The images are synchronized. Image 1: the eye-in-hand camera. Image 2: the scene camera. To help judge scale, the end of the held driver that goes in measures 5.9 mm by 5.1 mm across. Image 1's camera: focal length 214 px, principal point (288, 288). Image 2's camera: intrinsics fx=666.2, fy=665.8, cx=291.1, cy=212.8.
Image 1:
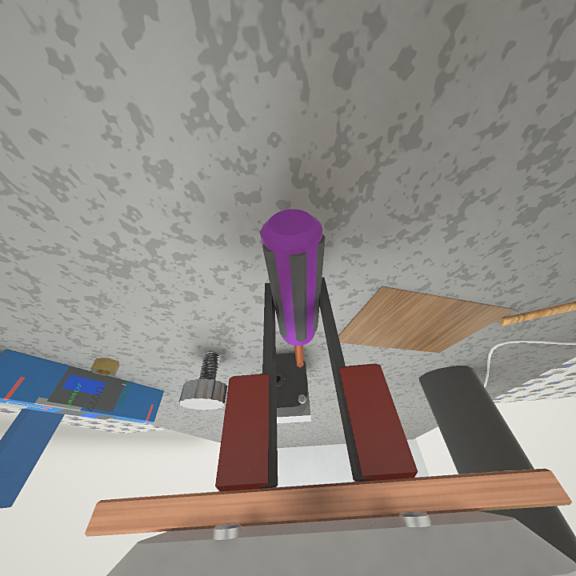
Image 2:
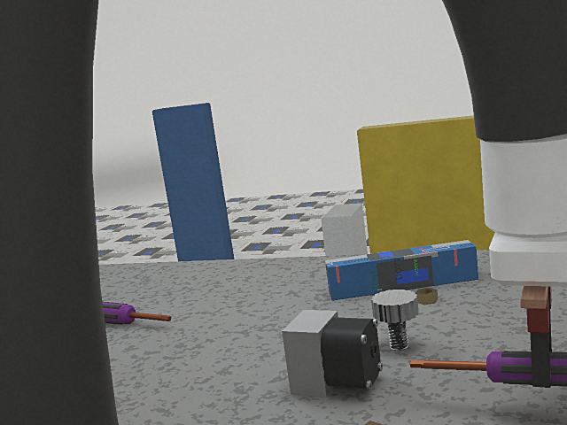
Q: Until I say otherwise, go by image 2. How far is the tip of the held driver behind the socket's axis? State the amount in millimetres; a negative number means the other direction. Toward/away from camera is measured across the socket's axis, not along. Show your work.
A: Image 2: leading end at (410, 363), socket at (375, 349)
Image 1: leading end at (300, 363), socket at (277, 378)
Let g be the gap along the axis, d the offset away from image 2's camera, and s the offset downward in image 2
s ≈ 8.7 mm
In image 2 it looks 25.0 mm out along the axis: 0.96 g + 0.3 d = 25.0
In image 1 it looks 20.2 mm across the axis (right is positive): -0.69 d + 0.72 s = 20.2
Solving: g = 32.4 mm, d = -20.2 mm
So: -20.2
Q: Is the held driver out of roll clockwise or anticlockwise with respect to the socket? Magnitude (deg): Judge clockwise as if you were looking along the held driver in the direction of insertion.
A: Hard to tell from this view: somewhere between 24° clockwise and 13° anticlockwise. I'd look again from closer, or from another side.
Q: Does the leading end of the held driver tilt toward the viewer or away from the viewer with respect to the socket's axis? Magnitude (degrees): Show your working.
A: If it were straight, the held driver would be seen about 76° from end-on
It's seen about 74° from end-on
Its tail end leans 76 - 74 = 2° toward the viewer, so its leading end points away from the viewer
So: 2° away
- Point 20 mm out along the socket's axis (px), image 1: (274, 370)
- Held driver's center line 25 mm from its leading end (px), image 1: (299, 351)
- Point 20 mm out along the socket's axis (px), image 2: (401, 351)
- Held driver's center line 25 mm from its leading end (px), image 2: (446, 365)
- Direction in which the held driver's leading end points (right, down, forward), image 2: [-0.90, 0.07, 0.44]
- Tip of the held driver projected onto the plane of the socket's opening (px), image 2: (366, 361)
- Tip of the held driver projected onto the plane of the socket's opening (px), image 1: (301, 378)
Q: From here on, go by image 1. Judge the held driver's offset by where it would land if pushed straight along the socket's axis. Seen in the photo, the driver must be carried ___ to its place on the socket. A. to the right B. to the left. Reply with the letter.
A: B
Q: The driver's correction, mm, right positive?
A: -21.2 mm
